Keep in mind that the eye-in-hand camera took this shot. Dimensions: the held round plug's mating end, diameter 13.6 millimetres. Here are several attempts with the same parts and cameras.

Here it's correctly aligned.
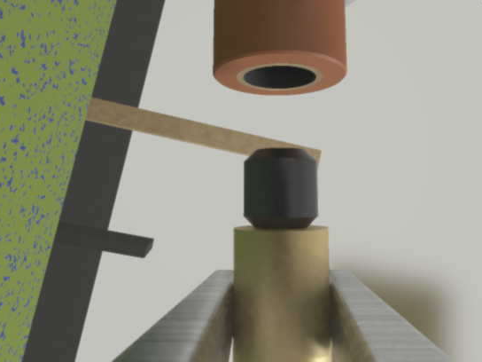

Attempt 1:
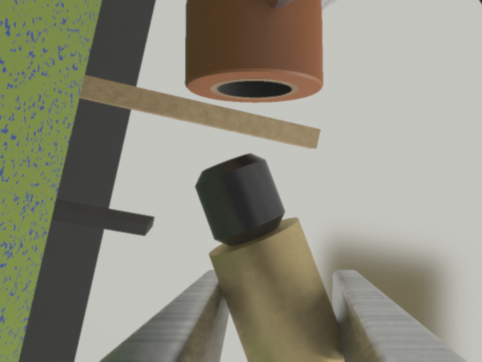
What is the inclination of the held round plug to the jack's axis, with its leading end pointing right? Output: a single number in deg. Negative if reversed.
-20
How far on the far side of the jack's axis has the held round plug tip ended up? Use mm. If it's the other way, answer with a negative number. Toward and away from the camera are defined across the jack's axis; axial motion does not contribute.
-1
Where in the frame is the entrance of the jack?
(254, 89)
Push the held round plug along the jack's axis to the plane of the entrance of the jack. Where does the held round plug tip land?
(227, 88)
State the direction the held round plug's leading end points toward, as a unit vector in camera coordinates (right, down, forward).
[-0.36, -0.93, 0.06]

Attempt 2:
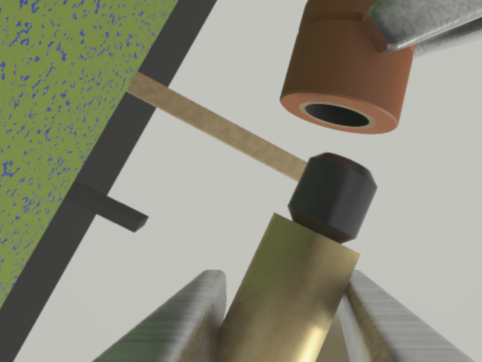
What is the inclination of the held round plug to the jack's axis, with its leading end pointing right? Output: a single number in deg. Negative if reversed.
10
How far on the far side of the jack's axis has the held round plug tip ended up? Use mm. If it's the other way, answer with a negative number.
-8
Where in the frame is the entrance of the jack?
(336, 115)
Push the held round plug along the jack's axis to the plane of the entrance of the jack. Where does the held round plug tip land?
(359, 109)
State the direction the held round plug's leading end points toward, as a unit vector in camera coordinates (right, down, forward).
[0.43, -0.89, 0.14]

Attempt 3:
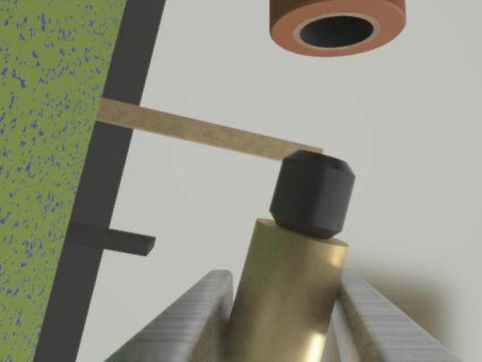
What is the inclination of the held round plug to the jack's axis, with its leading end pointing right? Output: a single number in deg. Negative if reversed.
16
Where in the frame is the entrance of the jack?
(336, 33)
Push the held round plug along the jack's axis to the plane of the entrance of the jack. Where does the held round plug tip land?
(319, 33)
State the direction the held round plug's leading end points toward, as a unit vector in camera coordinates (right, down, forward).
[0.26, -0.96, 0.08]

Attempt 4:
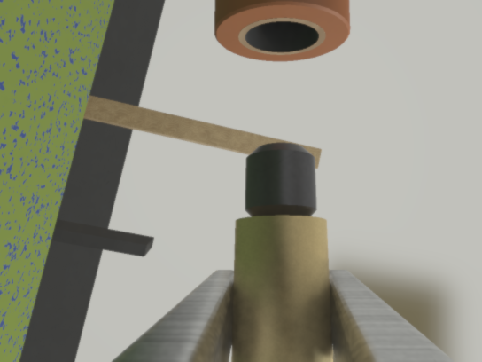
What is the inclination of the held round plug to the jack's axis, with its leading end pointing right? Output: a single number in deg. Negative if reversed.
0
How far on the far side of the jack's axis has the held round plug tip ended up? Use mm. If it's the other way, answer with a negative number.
6
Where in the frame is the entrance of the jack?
(281, 38)
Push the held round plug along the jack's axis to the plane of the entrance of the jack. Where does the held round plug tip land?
(279, 51)
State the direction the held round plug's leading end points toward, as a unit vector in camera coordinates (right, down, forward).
[0.00, -0.95, 0.30]

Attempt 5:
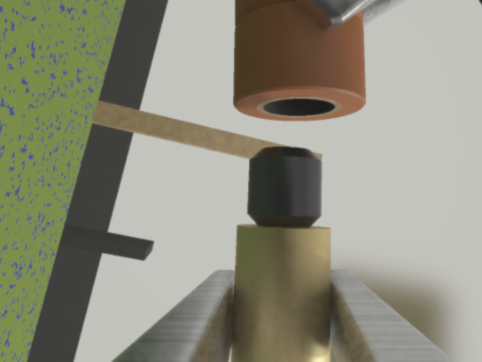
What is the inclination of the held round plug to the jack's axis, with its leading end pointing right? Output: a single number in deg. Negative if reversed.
2
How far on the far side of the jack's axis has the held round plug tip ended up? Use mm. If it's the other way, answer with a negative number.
-1
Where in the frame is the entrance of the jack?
(298, 107)
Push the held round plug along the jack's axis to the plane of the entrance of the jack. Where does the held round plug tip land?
(285, 106)
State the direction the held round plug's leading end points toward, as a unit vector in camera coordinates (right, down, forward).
[0.03, -0.99, 0.16]

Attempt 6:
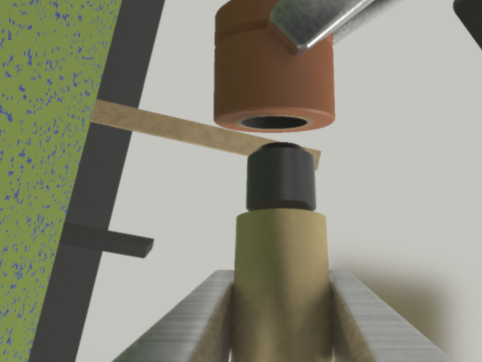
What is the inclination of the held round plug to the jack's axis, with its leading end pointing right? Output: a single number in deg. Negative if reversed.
0
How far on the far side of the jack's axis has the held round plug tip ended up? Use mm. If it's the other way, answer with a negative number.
-1
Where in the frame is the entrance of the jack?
(274, 123)
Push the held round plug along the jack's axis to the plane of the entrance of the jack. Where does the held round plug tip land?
(280, 121)
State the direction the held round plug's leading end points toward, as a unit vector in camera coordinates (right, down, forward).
[0.00, -0.93, 0.38]

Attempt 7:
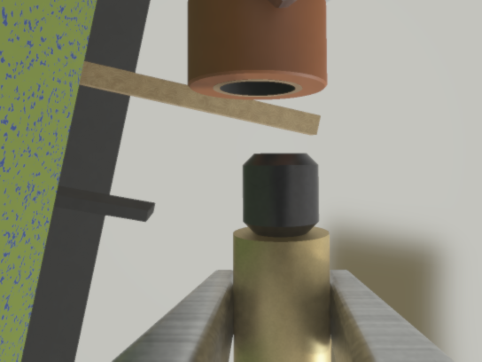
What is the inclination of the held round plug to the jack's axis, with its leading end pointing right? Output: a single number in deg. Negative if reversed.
0
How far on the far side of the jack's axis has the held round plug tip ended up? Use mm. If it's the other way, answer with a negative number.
-1
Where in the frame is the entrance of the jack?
(257, 88)
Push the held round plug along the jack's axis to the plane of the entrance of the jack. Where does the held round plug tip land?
(279, 87)
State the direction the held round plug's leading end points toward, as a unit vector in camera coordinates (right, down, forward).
[-0.01, -1.00, 0.04]
